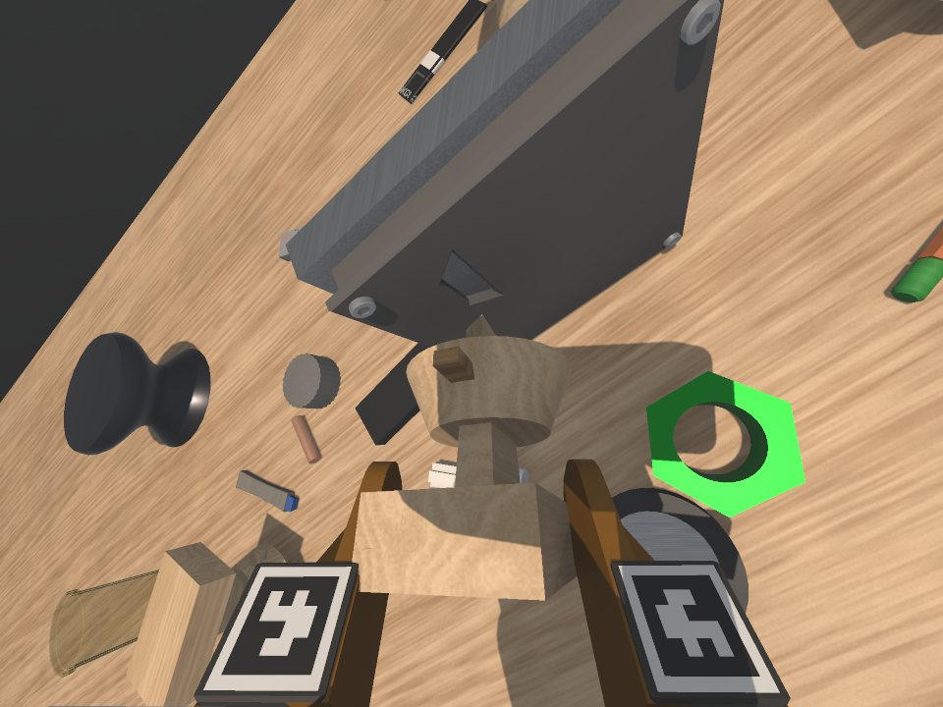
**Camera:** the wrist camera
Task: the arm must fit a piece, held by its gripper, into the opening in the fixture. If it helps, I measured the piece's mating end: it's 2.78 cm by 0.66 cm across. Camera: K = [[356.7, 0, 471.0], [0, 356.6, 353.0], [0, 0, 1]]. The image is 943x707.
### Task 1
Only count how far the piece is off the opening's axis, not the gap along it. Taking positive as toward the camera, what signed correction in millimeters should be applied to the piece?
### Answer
+6.4 mm
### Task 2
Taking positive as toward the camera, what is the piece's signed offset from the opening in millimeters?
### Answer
-6.4 mm
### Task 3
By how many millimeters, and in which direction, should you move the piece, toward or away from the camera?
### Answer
6.4 mm toward the camera
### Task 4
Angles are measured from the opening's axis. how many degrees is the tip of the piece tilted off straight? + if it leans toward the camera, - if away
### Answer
-10°
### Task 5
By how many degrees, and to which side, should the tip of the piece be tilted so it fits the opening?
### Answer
24° to the left
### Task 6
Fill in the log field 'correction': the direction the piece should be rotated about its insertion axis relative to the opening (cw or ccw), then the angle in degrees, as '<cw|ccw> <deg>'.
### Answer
ccw 9
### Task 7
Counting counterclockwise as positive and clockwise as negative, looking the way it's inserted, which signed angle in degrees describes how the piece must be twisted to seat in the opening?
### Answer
9°
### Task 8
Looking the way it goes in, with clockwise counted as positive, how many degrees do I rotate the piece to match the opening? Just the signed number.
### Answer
-9
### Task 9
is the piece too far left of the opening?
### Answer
yes
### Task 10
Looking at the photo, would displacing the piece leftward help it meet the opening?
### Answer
No
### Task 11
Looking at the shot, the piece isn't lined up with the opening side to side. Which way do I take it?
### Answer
Right
